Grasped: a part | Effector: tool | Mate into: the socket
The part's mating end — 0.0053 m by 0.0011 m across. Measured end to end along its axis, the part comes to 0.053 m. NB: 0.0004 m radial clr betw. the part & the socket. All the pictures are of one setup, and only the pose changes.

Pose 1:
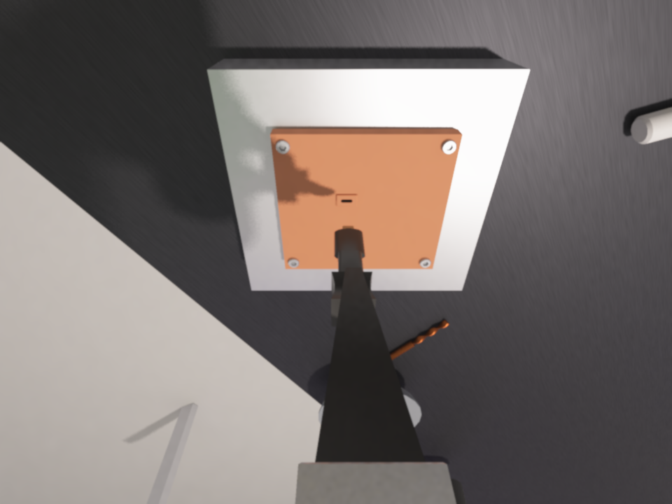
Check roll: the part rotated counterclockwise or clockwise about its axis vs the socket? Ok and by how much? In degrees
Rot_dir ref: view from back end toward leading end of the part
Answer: 0°
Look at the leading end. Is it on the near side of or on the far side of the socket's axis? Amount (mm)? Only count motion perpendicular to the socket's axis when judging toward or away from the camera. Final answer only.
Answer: 0.0 mm
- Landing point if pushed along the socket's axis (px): x=346, y=201
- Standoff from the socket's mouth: 23.7 mm

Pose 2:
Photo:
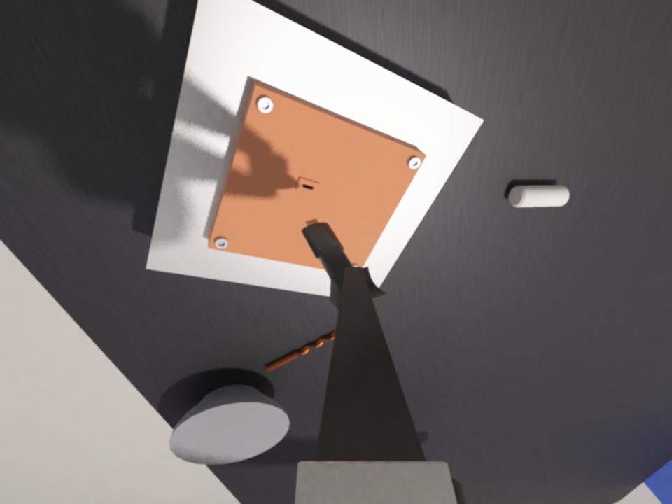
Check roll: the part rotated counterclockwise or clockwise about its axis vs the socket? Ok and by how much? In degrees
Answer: 25° counterclockwise
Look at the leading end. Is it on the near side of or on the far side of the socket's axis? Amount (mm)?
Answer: 4.5 mm to the far side
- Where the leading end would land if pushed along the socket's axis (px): x=302, y=198
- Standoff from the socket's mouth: 21.1 mm

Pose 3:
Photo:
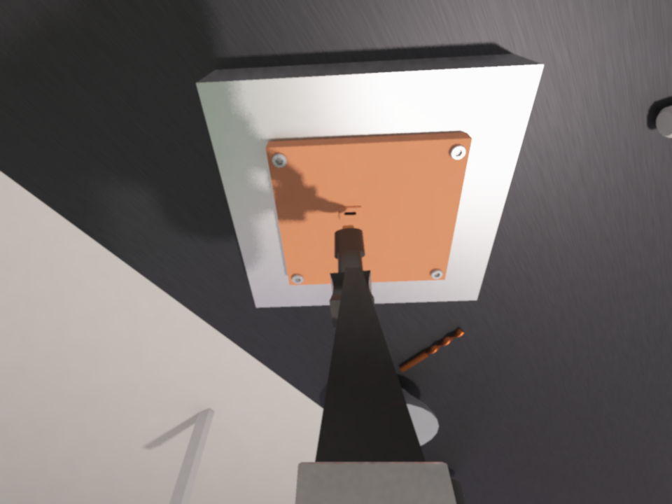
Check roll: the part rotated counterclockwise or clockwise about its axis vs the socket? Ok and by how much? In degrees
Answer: 3° counterclockwise
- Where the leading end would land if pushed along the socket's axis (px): x=347, y=213
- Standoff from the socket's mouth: 11.0 mm
